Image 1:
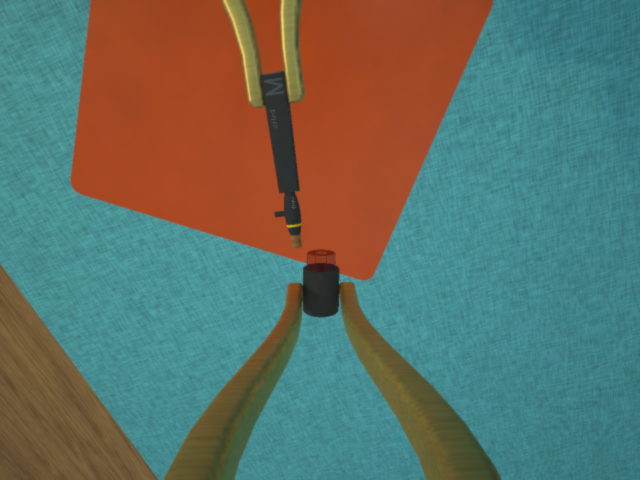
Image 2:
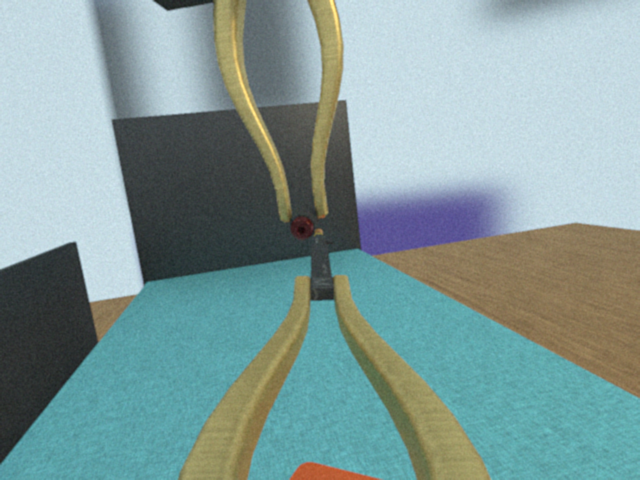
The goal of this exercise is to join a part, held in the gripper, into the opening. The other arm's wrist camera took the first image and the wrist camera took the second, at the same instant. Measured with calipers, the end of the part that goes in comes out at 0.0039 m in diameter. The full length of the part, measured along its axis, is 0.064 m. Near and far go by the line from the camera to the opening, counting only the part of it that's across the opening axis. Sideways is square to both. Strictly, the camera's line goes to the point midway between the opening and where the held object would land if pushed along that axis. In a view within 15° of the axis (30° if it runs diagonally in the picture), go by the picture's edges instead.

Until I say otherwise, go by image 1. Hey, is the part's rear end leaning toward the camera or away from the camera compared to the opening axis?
Away
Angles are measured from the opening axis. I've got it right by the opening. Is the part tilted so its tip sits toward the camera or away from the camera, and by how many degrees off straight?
Tip toward the camera, 2°
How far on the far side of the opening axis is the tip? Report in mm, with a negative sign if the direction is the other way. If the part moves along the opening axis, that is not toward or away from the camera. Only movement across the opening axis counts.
1.4
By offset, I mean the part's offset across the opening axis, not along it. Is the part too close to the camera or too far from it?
Too far
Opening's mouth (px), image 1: (321, 252)
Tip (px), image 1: (297, 247)
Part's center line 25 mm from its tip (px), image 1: (288, 183)
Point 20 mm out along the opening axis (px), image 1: (321, 201)
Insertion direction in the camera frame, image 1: [-0.01, 0.98, 0.21]
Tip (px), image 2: (318, 232)
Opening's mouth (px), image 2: (301, 230)
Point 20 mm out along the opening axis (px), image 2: (294, 244)
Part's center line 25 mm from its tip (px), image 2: (319, 251)
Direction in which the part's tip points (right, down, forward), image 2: [-0.02, -0.37, 0.93]
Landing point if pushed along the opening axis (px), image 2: (319, 230)
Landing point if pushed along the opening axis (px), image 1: (297, 251)
